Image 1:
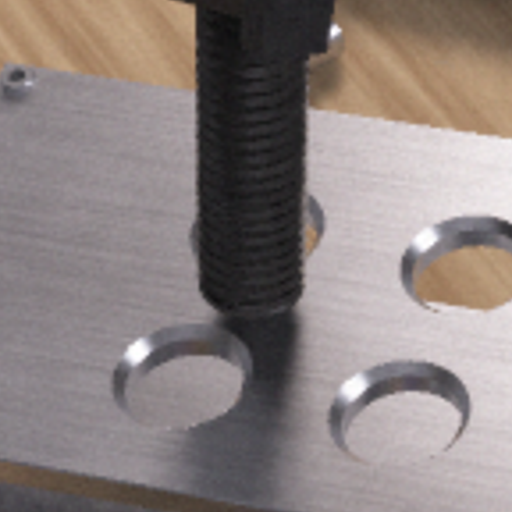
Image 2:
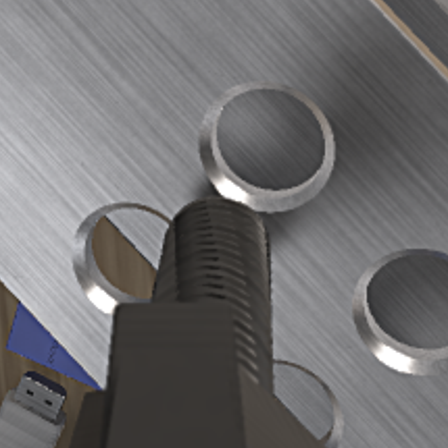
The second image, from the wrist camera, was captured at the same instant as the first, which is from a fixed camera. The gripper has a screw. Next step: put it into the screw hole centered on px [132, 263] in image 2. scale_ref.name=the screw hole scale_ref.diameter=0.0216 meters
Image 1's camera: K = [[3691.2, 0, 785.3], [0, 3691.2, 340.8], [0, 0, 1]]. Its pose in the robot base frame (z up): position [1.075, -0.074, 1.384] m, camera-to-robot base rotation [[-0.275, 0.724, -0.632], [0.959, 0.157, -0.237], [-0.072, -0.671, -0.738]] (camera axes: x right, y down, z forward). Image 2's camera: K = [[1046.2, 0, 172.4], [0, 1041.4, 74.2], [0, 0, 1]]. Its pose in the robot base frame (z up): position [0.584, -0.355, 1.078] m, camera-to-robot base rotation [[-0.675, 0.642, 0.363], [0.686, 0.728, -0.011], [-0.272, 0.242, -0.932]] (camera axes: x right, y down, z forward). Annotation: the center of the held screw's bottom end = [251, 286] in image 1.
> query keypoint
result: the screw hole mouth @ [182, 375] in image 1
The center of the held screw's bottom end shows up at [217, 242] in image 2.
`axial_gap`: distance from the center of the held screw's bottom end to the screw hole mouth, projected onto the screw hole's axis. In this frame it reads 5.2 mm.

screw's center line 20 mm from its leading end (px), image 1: [251, 202]
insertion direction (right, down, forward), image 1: [0.07, 0.67, 0.74]
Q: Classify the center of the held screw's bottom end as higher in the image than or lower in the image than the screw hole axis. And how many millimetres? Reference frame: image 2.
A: 8.7 mm higher
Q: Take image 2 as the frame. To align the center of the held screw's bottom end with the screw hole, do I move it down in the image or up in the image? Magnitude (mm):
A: 8.7 mm down
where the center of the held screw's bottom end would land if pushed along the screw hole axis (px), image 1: [256, 305]
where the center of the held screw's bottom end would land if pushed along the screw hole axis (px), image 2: [223, 232]
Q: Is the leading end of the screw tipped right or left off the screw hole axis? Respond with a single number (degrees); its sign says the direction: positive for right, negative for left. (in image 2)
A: -11
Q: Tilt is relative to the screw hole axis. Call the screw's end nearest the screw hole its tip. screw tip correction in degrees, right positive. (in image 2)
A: 11
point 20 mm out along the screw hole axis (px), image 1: [160, 300]
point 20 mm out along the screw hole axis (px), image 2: [97, 308]
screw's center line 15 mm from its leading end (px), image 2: [214, 277]
